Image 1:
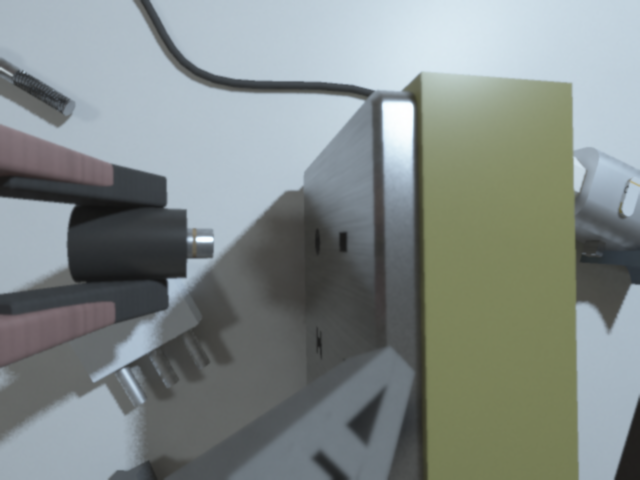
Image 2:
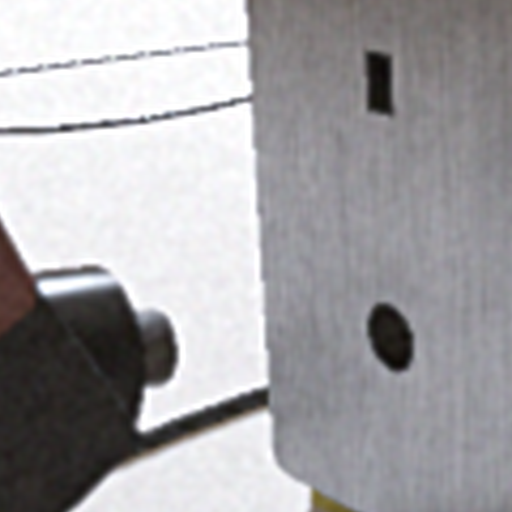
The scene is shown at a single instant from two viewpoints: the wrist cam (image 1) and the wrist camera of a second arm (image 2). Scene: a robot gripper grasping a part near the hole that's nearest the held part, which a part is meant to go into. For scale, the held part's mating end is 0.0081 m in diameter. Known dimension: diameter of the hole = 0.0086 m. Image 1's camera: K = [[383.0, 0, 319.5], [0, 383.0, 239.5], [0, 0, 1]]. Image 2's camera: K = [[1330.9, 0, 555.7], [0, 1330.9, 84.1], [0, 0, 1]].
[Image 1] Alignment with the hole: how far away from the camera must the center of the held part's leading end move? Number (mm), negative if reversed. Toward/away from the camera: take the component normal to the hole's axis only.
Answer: +8.3
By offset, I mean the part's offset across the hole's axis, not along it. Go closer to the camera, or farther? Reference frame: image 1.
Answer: Farther.
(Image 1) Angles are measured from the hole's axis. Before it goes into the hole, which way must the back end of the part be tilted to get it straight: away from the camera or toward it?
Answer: The back end must be tilted 8° away from the camera.
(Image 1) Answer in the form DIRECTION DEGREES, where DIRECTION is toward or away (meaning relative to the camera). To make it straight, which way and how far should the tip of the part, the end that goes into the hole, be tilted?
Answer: toward 8
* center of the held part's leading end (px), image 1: (212, 243)
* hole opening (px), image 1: (317, 241)
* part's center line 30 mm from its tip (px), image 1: (83, 243)
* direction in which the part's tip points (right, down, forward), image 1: [0.94, 0.00, 0.34]
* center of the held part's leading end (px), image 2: (158, 347)
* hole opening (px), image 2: (390, 337)
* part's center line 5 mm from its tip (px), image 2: (112, 355)
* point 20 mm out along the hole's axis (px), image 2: (247, 392)
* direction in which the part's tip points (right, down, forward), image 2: [0.68, -0.01, 0.73]
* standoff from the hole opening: 30.0 mm
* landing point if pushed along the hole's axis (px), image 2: (387, 270)
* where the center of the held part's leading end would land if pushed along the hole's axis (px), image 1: (323, 241)
